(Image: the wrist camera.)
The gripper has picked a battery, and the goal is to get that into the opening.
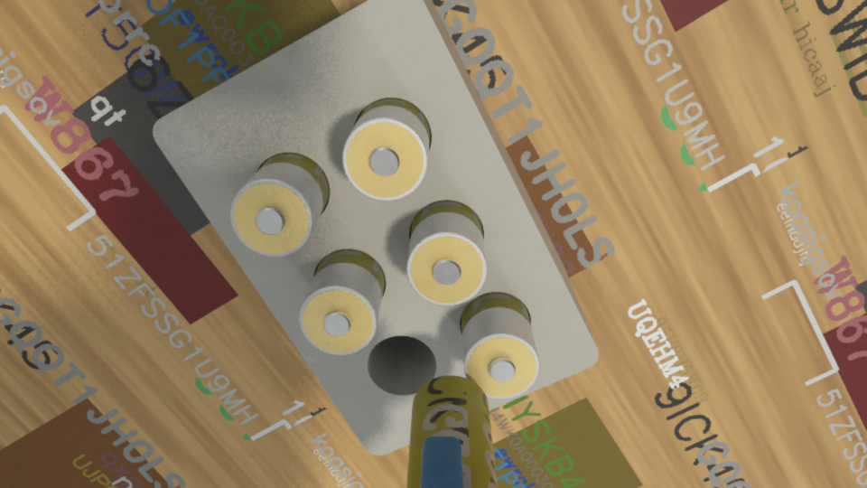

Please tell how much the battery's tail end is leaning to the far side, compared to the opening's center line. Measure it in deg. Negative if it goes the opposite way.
0

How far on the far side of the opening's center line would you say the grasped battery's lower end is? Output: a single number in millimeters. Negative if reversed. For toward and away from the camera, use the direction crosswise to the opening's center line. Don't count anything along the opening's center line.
-4

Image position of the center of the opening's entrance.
(401, 366)

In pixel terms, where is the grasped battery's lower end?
(450, 406)

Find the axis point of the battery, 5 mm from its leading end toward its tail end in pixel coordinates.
(450, 423)

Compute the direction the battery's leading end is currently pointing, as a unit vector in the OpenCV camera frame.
[0.01, -0.37, 0.93]

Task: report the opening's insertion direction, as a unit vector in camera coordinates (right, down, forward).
[0.01, -0.37, 0.93]

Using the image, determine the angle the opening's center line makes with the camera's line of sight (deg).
32 degrees

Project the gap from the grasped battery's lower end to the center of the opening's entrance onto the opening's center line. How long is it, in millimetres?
20 mm

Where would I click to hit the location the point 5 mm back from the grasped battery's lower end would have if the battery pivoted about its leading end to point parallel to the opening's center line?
(450, 423)

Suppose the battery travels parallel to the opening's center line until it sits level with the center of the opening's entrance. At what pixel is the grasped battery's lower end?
(449, 351)
